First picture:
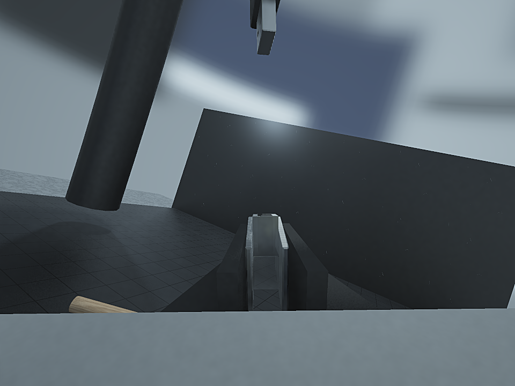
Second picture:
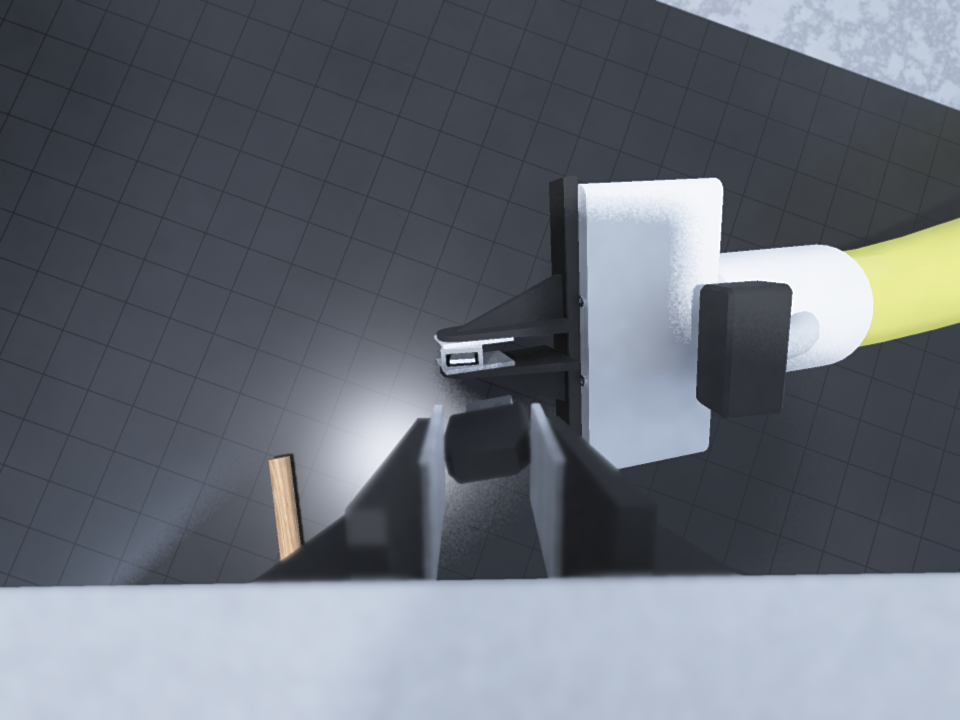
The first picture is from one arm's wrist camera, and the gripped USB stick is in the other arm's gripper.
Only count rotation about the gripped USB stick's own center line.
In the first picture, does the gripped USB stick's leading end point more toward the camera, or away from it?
Toward

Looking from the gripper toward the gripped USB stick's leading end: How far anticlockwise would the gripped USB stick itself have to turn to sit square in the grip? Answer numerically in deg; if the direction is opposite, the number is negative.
-12

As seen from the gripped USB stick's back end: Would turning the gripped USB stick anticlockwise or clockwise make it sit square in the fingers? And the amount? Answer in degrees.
12 deg clockwise

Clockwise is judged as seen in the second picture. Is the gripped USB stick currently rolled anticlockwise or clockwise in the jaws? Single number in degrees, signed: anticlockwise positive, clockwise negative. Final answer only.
12

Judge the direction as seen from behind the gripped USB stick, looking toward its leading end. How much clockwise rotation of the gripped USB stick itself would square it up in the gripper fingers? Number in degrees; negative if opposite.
12
